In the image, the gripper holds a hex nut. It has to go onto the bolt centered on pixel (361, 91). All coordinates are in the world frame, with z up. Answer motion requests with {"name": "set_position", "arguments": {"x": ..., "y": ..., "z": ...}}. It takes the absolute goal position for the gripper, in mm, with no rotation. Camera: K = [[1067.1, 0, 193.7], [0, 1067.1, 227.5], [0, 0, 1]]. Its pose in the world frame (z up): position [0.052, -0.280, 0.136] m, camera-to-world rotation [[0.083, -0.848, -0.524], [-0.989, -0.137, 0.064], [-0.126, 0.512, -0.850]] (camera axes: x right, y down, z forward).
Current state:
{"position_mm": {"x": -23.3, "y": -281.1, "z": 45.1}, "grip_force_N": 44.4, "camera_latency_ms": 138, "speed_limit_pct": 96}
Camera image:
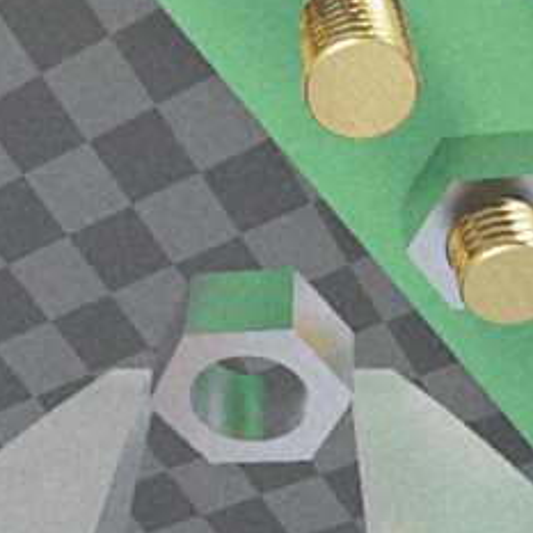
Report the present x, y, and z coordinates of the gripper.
{"x": -23.3, "y": -281.1, "z": 45.1}
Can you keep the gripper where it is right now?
{"name": "set_position", "arguments": {"x": -23.3, "y": -281.1, "z": 45.1}}
